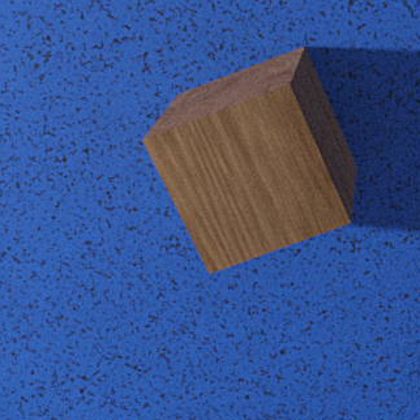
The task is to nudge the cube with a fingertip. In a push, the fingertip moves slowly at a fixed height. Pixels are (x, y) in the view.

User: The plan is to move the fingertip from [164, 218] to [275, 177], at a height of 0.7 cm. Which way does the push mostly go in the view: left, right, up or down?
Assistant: right

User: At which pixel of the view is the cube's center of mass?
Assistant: [259, 155]

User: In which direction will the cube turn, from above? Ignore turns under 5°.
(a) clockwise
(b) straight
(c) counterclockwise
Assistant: c
